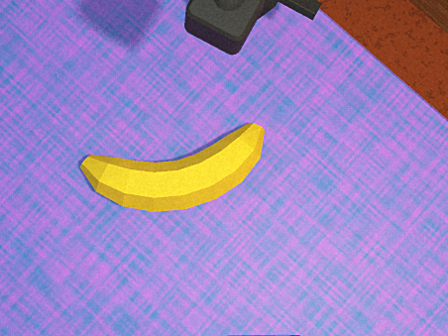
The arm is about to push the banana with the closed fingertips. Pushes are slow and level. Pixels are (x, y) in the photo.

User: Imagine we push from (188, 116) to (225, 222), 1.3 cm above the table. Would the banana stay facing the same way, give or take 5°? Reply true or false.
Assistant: false
